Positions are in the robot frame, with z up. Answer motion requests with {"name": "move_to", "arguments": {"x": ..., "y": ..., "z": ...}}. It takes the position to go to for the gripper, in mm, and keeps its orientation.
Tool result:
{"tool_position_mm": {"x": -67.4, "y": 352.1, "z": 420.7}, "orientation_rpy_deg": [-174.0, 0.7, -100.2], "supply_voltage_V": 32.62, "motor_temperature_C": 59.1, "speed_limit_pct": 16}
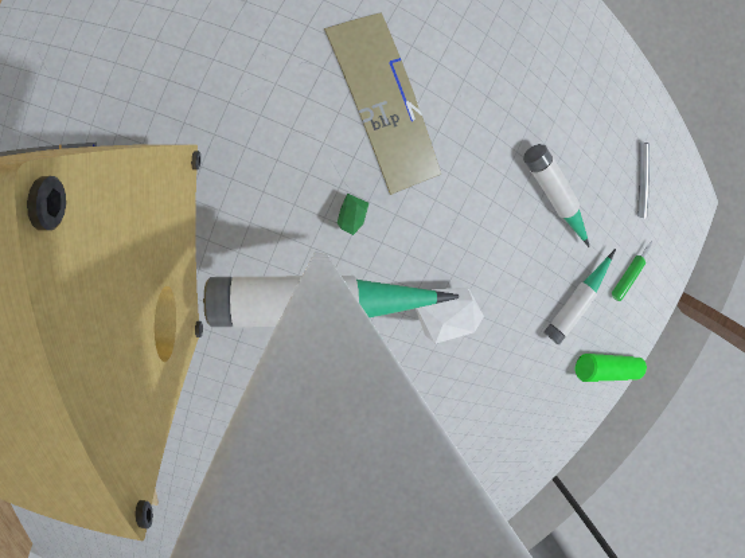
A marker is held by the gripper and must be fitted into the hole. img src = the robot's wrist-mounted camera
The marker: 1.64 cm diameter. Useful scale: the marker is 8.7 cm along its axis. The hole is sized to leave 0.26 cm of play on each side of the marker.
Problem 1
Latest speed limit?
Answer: 16%
